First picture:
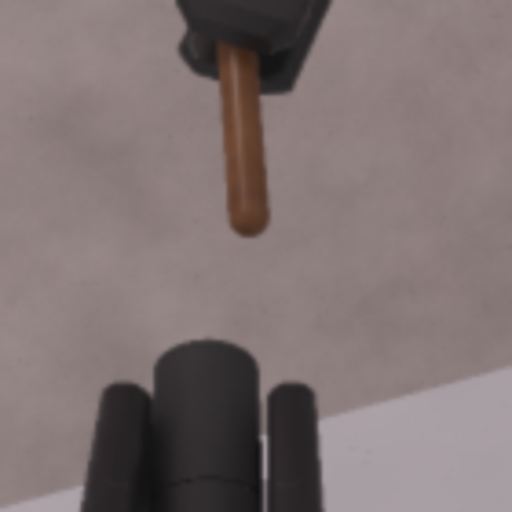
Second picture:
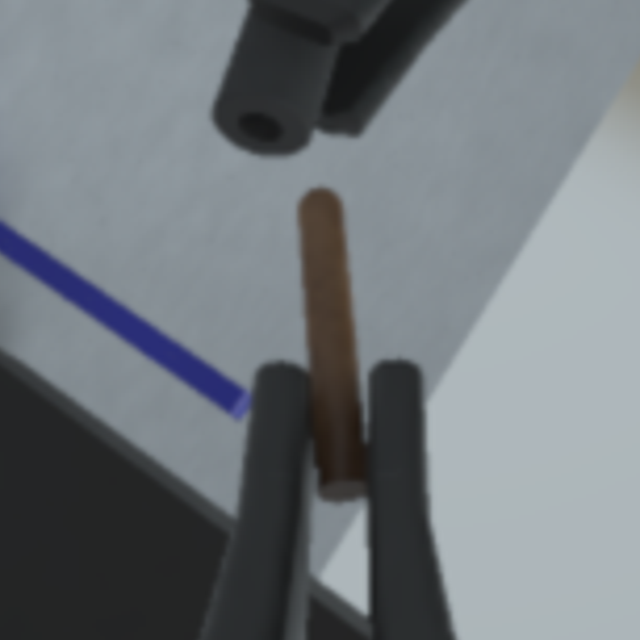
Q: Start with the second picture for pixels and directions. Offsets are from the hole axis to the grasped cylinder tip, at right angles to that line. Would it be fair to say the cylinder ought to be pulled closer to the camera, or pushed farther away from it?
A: pushed
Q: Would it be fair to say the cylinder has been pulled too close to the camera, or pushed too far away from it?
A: pulled
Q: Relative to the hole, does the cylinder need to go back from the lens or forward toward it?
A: Back from the lens, 6.9 mm.
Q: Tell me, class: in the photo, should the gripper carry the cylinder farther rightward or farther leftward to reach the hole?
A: It should carry it farther leftward.
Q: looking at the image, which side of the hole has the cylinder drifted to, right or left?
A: right
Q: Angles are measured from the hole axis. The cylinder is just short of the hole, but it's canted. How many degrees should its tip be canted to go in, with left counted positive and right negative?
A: -17°
